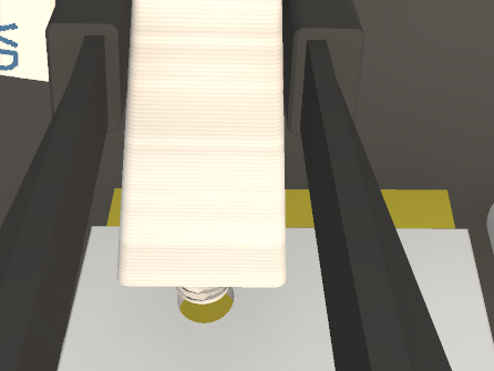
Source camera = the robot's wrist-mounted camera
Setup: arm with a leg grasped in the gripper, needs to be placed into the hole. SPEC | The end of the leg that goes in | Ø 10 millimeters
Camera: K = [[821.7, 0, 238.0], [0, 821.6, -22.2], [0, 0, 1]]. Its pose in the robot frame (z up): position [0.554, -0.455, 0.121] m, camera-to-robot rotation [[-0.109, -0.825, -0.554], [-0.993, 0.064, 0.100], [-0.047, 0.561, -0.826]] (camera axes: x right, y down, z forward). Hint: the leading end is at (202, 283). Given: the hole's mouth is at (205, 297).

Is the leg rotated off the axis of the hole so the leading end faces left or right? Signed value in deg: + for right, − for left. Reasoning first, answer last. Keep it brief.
Leading end at (202, 283)
50 mm back along its center line: (206, 37)
If it were straight, that would be at (177, 67)
The difference has a component of 33.6 px right
At about 6.8 px/mm, that's 33.6 / 6.8 = 4.9 mm
Its rear end leans asin(4.9 / 50) = 6° that way, so its leading end points left
Answer: -6
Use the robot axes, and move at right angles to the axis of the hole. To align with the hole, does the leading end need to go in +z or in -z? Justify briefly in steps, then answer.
Move right ≈ 0.3 mm, along [-0.06, -0.98, -0.18]
Move away from the camera ≈ 2.1 mm, along [0.01, 0.18, -0.98]
z: 0.3 × -0.18 + 2.1 × -0.98 = -2.1 mm
Answer: -z
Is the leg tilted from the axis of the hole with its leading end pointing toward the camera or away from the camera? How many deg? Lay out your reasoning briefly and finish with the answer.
If it were straight, the leg would be seen about 36° from end-on
It's seen about 44° from end-on
Its rear end leans 44 - 36 = 8° away from the camera, so its leading end points toward the camera
Answer: toward, 8°
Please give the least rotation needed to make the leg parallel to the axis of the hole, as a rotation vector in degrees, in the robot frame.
[-1, -9, 4]
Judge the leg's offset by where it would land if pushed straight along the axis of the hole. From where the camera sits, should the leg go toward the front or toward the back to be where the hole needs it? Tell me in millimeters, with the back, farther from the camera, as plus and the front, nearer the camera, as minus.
+2.1 mm
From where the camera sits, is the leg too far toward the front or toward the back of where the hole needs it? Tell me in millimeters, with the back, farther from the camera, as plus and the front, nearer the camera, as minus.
-2.1 mm
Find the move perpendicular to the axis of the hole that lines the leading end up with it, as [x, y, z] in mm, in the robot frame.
[0.0, 0.0, -2.2]
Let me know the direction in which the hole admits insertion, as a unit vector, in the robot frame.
[-1.00, 0.06, 0.00]
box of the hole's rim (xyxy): [177, 272, 234, 323]
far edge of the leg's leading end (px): (199, 263)
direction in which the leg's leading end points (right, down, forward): [-0.03, 0.90, 0.43]
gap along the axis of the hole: 7.0 mm
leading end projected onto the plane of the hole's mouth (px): (204, 307)
